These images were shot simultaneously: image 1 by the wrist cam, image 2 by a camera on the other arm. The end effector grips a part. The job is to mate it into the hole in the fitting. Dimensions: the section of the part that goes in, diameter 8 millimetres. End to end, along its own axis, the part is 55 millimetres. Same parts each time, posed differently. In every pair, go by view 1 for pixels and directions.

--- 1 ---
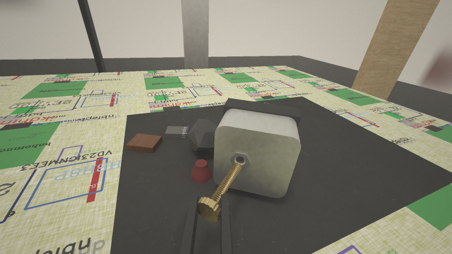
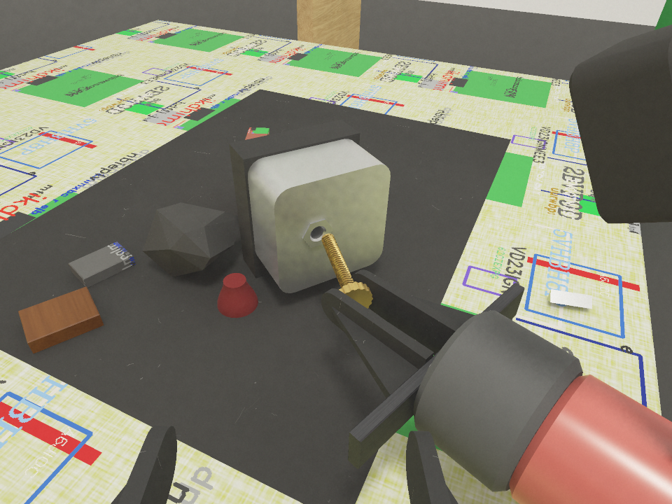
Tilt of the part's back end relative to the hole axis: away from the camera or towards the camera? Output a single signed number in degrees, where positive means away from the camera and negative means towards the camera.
3
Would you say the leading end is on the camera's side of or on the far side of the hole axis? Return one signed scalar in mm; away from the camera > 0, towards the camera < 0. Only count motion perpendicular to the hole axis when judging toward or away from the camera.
-4.4
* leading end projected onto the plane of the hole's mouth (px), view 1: [240, 157]
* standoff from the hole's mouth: 12.0 mm

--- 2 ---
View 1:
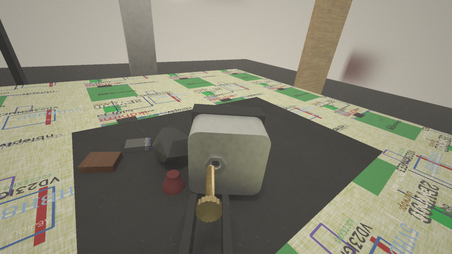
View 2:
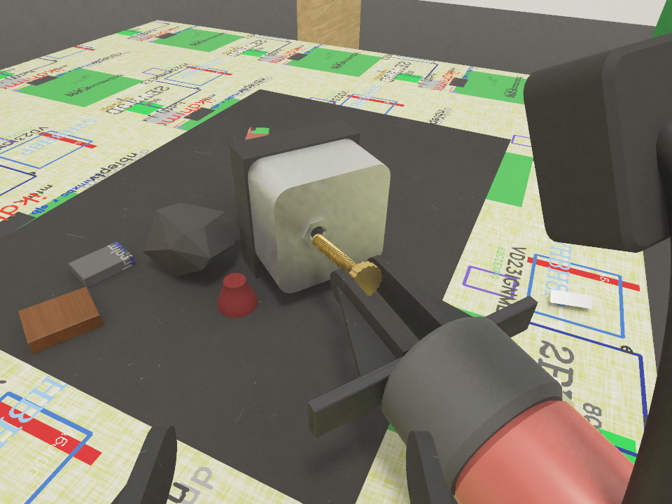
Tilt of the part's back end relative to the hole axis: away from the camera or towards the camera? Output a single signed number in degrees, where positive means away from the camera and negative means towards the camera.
-9
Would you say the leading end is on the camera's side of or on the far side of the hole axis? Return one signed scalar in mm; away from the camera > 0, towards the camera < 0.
-1.5
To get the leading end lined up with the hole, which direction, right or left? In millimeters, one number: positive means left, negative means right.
-4.2
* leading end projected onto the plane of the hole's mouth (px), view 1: [211, 163]
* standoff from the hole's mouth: 6.6 mm

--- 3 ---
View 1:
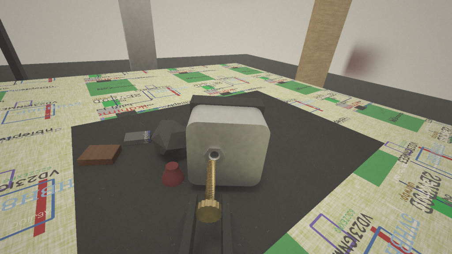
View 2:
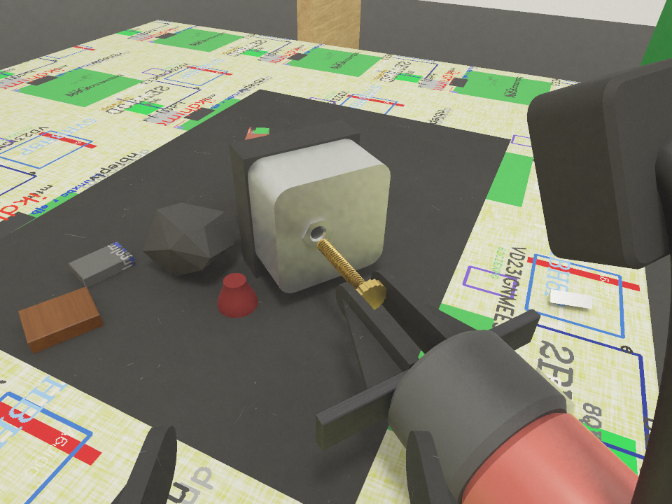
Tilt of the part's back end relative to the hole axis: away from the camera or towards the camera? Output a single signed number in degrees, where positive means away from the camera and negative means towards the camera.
0
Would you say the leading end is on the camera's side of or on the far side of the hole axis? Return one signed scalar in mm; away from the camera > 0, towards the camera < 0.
0.7
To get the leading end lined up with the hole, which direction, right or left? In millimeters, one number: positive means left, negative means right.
-2.0
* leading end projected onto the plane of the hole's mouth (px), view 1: [212, 156]
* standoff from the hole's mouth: 9.2 mm
